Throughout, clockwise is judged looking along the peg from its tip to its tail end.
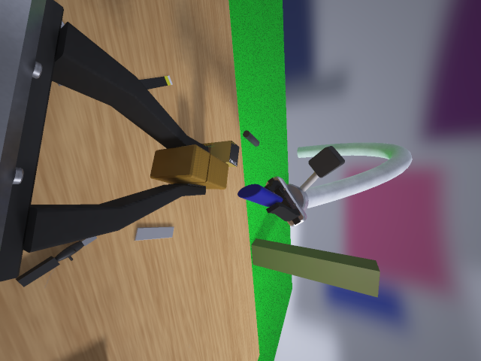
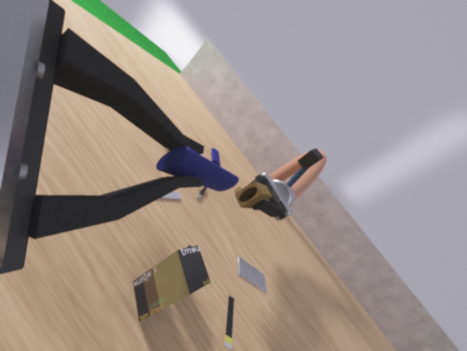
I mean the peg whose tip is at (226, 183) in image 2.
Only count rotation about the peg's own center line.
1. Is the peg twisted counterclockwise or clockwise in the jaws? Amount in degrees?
18° clockwise
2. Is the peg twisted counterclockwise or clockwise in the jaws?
Clockwise
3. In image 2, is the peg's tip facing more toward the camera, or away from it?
Away
